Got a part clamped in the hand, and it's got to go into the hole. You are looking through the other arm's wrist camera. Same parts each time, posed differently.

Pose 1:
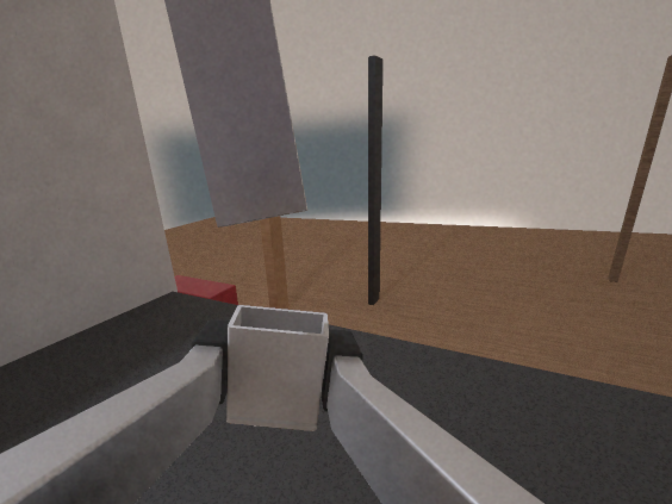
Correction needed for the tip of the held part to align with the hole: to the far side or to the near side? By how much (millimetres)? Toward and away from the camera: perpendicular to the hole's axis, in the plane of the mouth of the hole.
Near side, 1 mm

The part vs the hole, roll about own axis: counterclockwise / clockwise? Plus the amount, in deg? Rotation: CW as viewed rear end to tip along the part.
0°

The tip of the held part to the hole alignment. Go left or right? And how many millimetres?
Right, 6 mm

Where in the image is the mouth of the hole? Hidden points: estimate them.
[280, 319]

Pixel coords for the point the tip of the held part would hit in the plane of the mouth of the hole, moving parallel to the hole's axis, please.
[259, 317]

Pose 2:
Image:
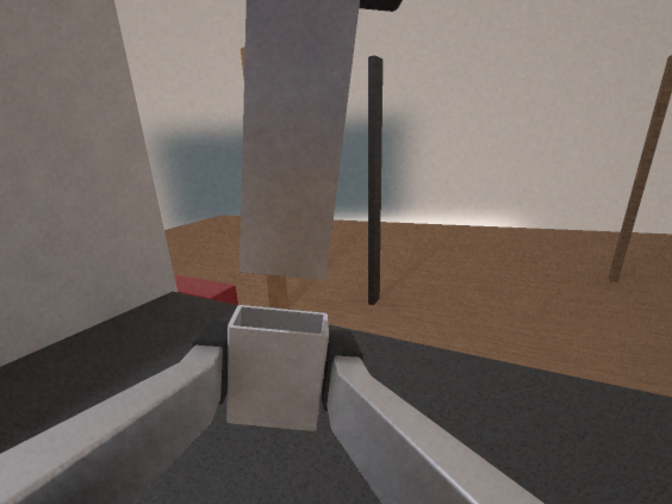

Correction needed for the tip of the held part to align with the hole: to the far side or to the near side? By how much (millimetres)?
0 mm

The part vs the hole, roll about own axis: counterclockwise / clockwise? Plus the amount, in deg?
0°

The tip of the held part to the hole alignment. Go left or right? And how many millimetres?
0 mm

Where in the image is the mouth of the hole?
[280, 319]

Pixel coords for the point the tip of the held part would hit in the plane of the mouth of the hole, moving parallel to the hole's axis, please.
[280, 319]

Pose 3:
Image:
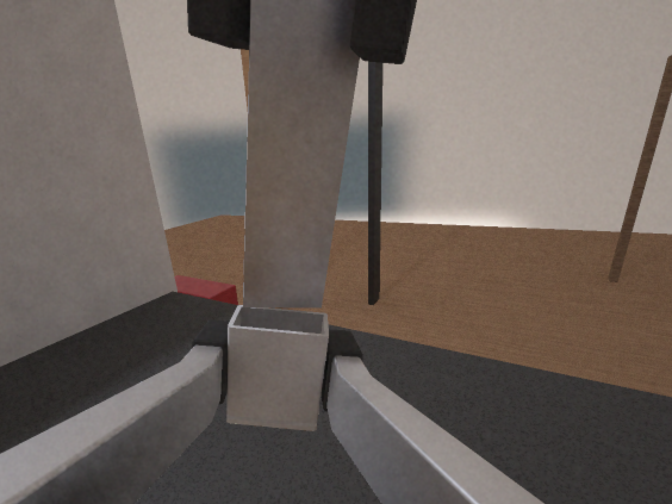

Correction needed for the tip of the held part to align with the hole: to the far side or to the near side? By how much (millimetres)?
Near side, 6 mm

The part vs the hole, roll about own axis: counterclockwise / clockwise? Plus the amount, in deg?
Counterclockwise, 11°

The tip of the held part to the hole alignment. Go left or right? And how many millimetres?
0 mm

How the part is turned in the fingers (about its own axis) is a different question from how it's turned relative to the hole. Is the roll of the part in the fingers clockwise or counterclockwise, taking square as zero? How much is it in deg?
Counterclockwise, 24°

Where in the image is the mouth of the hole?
[280, 319]

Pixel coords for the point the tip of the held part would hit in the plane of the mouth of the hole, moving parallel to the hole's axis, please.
[280, 311]

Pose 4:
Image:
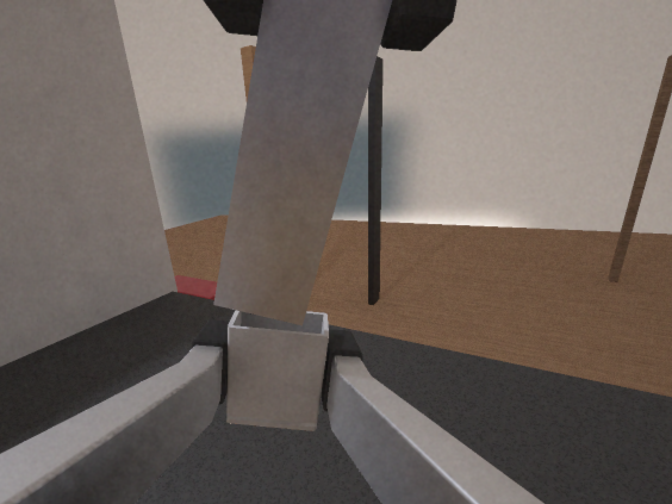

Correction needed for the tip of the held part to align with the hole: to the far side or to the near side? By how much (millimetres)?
Far side, 7 mm

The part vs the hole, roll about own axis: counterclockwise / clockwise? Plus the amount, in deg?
0°

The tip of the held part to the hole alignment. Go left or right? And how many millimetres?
Right, 6 mm

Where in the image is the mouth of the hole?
[280, 319]

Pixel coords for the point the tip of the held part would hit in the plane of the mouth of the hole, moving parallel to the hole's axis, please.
[259, 330]

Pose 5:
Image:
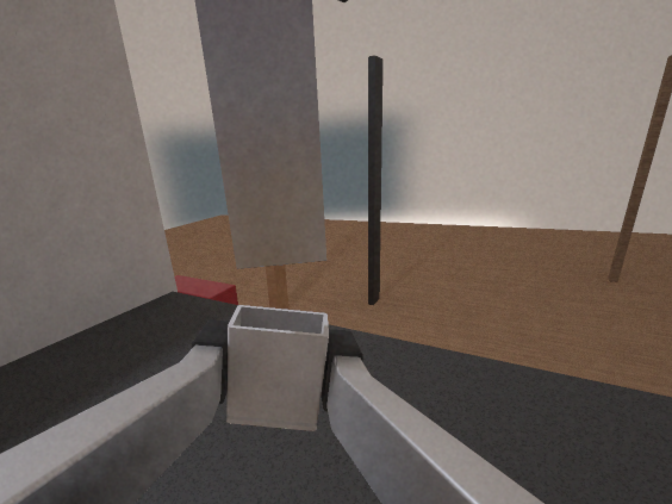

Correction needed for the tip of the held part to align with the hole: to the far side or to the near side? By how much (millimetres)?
Far side, 2 mm

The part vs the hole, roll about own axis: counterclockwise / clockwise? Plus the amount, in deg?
Counterclockwise, 5°

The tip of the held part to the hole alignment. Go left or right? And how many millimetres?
Right, 1 mm

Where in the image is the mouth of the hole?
[280, 319]

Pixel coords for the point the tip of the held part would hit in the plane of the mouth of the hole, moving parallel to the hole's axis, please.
[277, 323]

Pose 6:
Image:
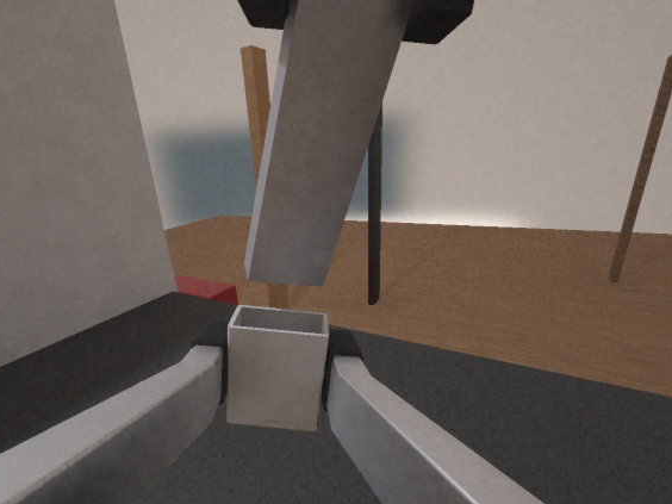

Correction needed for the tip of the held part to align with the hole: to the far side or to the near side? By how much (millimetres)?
Near side, 8 mm

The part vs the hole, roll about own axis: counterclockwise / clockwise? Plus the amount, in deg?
Counterclockwise, 17°

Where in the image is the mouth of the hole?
[280, 319]

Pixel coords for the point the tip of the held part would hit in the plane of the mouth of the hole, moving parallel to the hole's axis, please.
[281, 308]

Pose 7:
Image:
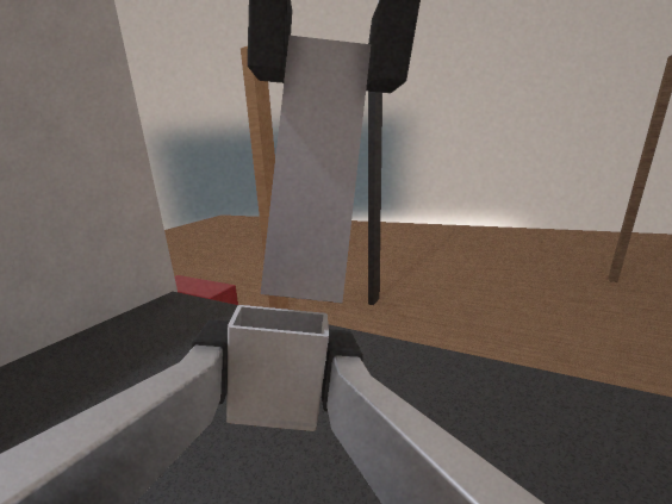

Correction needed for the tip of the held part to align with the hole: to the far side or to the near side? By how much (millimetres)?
Near side, 2 mm

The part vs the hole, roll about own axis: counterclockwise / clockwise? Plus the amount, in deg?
0°

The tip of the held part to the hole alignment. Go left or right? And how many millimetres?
Left, 6 mm

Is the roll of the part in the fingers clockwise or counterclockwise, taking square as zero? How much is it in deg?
0°

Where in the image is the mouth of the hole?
[280, 319]

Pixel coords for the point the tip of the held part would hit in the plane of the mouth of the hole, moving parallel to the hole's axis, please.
[299, 318]

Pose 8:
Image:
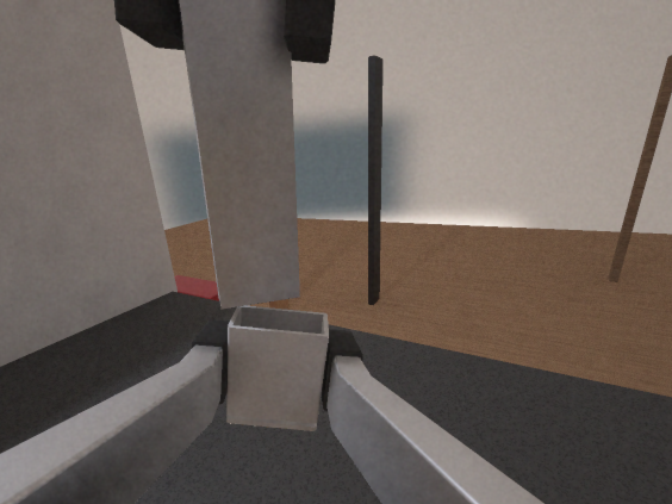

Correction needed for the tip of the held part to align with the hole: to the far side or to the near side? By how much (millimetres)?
Near side, 5 mm

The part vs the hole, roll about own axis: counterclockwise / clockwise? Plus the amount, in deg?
Counterclockwise, 19°

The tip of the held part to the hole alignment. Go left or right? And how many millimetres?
Right, 7 mm

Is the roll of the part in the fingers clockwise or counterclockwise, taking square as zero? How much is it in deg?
Counterclockwise, 19°

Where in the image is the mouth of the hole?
[280, 319]

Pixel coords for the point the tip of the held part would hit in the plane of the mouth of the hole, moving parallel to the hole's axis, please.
[257, 310]
